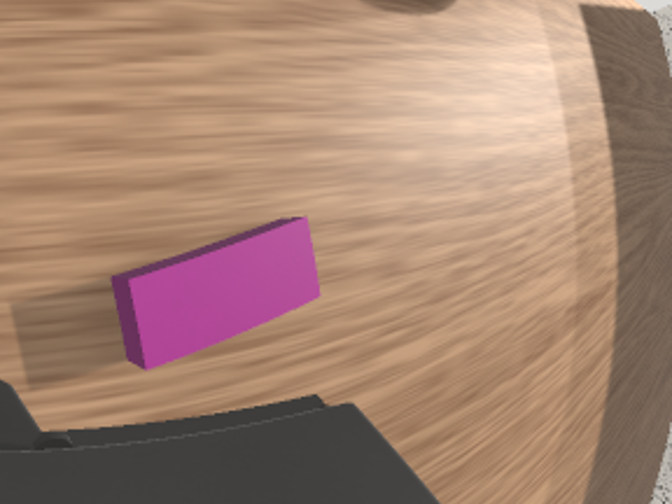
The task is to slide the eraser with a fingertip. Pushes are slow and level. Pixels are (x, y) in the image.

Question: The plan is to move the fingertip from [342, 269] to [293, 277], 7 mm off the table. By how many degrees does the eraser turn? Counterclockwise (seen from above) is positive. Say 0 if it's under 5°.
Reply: 0
